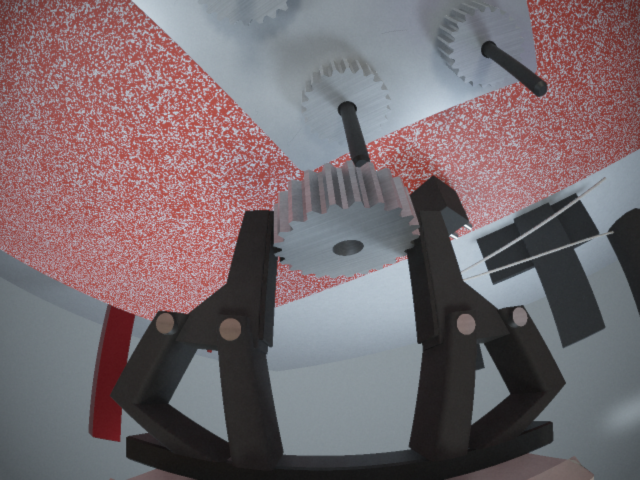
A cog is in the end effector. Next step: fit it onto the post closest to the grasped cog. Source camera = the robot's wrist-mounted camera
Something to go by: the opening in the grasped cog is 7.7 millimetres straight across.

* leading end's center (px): (342, 210)
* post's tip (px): (361, 164)
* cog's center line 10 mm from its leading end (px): (347, 243)
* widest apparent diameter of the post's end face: 12 px
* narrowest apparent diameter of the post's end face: 9 px
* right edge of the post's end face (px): (367, 163)
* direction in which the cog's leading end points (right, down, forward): [-0.08, -0.85, 0.52]
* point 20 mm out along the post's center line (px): (373, 214)
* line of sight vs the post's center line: 41°
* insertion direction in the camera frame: [-0.06, -0.82, 0.57]
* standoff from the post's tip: 17 mm
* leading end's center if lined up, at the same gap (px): (371, 205)
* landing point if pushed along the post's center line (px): (336, 168)
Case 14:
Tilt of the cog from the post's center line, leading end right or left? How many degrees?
left, 1°
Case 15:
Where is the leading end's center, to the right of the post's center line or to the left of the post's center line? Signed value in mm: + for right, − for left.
-8
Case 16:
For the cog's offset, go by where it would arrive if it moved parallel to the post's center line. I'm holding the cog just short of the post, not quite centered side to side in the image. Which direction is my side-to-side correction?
Rightward.
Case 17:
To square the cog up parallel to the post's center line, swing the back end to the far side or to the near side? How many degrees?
near side, 4°
